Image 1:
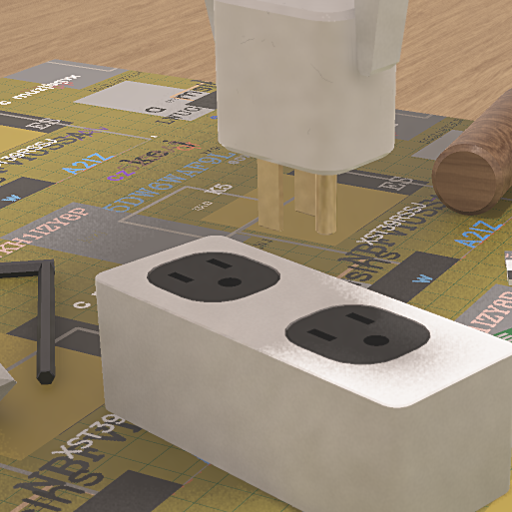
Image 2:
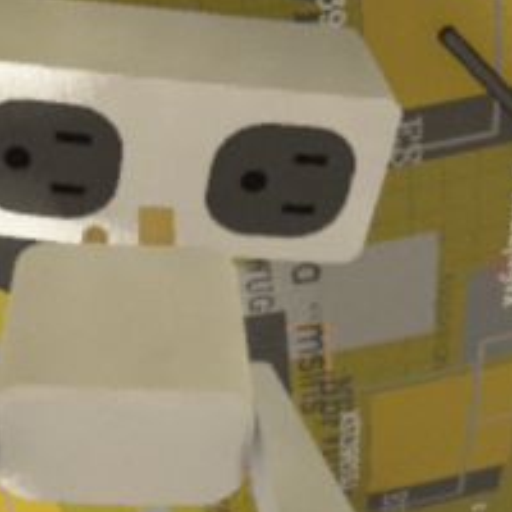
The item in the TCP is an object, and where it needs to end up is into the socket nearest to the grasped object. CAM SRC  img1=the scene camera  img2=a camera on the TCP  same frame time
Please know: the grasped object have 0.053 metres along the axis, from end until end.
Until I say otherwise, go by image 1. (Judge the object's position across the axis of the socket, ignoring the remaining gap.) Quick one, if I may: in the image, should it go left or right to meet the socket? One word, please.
right
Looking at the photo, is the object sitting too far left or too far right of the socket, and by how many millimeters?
Too far left, 11.6 mm
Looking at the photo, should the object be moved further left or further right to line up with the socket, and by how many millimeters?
Further right, 11.6 mm
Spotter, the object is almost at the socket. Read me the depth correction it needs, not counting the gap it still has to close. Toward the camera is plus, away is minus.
+12.3 mm
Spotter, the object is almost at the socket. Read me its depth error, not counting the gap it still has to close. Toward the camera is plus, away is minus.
-12.3 mm
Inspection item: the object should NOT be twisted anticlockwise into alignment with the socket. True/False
True
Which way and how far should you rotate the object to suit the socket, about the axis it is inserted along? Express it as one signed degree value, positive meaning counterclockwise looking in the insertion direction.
-5°
